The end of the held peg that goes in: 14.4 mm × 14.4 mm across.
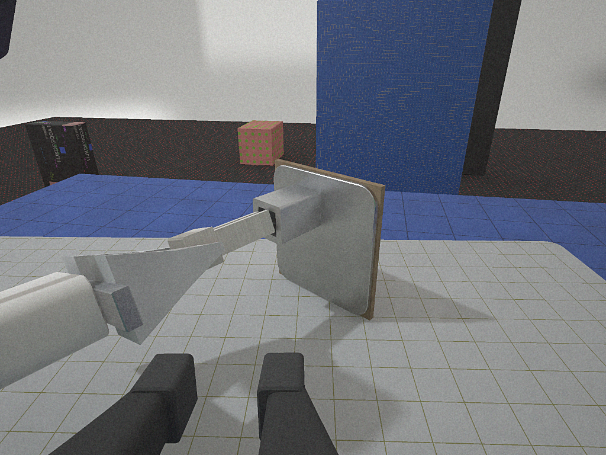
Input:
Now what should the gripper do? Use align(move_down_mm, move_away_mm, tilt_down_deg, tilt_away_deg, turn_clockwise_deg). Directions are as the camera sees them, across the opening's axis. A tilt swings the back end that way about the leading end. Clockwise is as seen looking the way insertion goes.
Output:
align(0.3, 0.2, 0, 0, 21)
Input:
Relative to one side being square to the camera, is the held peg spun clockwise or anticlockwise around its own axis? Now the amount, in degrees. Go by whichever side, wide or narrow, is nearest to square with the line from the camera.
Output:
Clockwise, 9°
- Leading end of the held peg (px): (264, 221)
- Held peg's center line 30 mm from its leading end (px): (225, 237)
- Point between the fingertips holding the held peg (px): (210, 246)
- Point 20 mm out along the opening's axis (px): (242, 231)
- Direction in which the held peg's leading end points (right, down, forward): [0.68, -0.32, 0.66]
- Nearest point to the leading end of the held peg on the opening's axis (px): (264, 222)
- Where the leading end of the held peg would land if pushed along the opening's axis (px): (266, 221)
